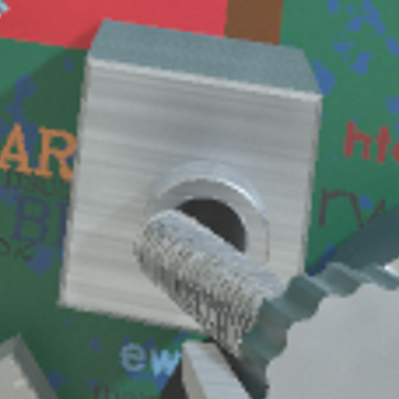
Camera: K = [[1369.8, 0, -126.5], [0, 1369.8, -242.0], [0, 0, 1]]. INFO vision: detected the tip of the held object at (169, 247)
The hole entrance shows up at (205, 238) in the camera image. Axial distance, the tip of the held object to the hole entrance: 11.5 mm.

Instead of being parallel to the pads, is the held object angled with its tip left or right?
Left
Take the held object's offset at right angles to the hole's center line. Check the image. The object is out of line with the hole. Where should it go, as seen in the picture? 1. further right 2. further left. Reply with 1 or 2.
1
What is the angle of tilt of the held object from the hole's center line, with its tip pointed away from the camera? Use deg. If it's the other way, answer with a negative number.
3
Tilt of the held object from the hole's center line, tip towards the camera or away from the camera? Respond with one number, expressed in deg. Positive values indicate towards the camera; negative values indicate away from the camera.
-3
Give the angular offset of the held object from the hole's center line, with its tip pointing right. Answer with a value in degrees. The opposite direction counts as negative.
-20
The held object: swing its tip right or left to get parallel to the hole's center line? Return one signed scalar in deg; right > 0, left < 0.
20
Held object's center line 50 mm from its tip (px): (306, 356)
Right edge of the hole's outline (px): (247, 242)
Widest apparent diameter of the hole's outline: 85 px
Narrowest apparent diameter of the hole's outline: 78 px
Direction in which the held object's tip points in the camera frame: [-0.12, 0.08, 0.99]
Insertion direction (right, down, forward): [0.23, 0.04, 0.97]
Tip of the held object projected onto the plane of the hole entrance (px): (170, 226)
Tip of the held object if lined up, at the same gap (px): (206, 260)
